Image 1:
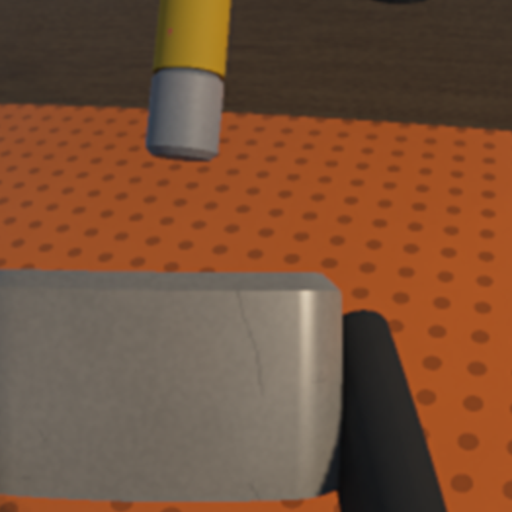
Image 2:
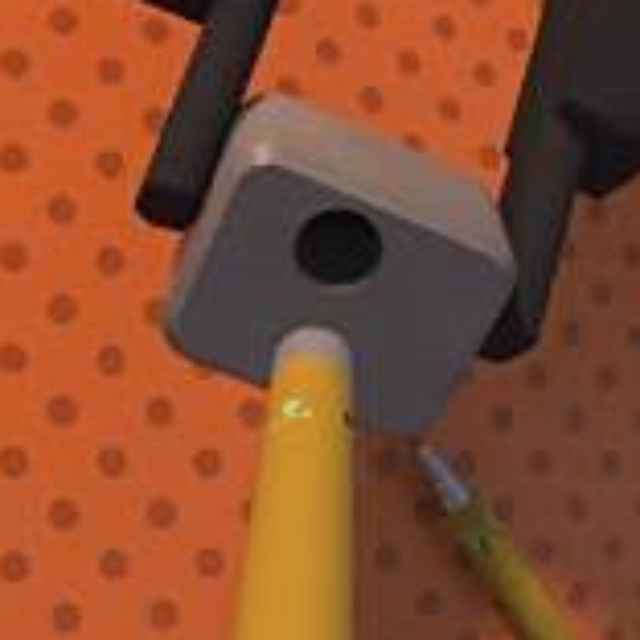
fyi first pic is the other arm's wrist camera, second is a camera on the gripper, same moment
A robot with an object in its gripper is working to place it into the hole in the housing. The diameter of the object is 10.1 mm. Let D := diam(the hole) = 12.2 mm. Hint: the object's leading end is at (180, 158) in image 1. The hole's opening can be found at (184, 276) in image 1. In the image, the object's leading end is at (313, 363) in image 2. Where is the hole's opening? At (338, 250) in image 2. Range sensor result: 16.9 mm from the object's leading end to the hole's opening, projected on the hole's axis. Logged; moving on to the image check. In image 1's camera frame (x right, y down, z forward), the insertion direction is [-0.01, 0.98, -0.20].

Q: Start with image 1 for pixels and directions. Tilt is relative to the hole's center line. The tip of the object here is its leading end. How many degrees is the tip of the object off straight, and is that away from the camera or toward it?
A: 7.7°, away from the camera
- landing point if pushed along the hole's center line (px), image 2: (313, 305)
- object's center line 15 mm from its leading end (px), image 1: (190, 53)
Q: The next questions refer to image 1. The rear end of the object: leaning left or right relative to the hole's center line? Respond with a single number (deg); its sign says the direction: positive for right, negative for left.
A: +5.4
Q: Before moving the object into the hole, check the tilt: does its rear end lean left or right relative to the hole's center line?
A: right
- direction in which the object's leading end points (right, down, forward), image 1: [-0.10, 0.99, -0.06]
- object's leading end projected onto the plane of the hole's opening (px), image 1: (179, 281)
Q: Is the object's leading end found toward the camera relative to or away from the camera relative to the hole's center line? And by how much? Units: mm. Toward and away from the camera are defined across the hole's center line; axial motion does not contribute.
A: away, 8.9 mm
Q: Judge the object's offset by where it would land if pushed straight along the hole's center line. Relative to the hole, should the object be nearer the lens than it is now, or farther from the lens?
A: Nearer
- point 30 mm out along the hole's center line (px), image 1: (184, 45)
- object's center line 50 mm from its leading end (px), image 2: (301, 535)
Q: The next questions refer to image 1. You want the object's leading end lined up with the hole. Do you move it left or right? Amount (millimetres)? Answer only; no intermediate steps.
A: right, 0.5 mm
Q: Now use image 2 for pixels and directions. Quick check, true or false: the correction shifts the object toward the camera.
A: True
